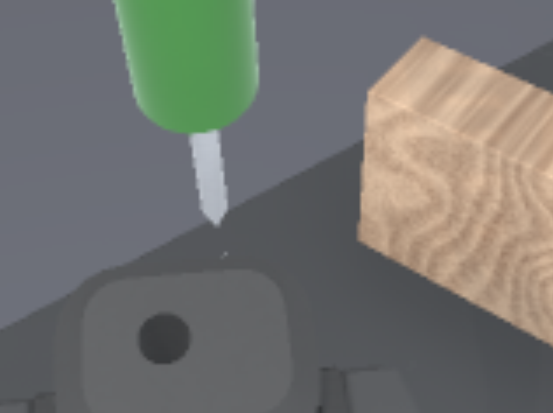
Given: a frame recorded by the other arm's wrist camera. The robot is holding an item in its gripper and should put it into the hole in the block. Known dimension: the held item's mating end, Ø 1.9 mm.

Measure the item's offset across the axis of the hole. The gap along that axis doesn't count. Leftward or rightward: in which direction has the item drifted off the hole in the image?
Rightward
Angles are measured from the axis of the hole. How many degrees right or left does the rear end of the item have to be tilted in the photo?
3° right.
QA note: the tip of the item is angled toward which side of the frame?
Right
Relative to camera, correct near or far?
Near
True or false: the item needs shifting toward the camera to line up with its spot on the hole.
True
